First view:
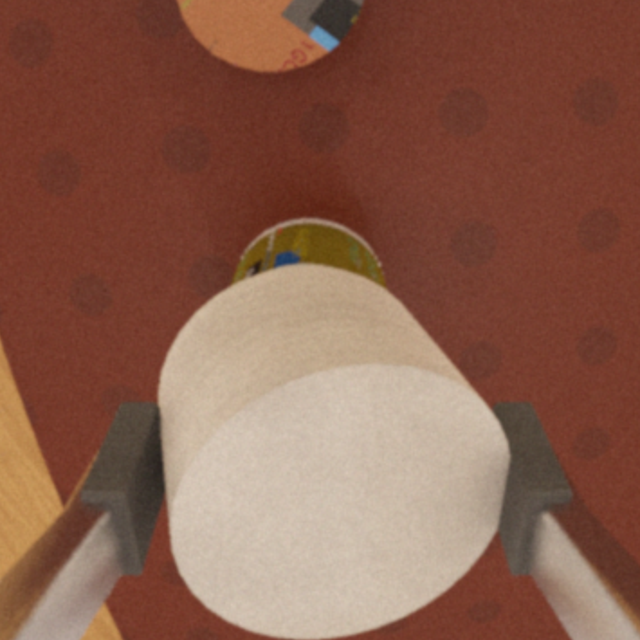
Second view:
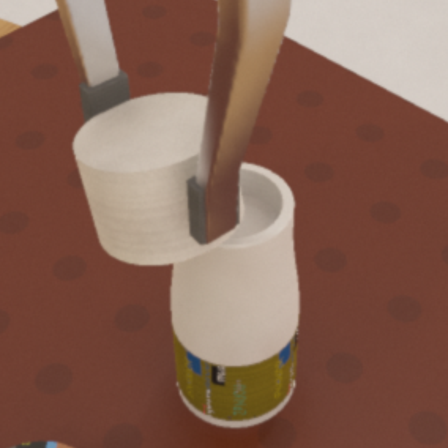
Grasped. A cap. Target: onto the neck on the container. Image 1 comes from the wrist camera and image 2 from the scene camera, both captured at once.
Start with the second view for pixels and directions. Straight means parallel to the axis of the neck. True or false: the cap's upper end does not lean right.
true
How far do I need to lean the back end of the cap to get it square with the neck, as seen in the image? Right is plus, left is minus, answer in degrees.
8°
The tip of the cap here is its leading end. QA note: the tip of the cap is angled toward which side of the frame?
Right
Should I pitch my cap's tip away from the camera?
Yes.
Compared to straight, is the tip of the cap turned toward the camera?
Yes
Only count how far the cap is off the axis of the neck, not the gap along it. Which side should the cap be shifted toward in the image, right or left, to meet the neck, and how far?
Right, 19.0 mm
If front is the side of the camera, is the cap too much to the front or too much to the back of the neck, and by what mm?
Too much to the front, 12.9 mm.
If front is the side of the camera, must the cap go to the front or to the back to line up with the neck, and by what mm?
To the back, 12.9 mm.
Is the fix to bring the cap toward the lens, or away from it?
Away from the lens, 12.9 mm.
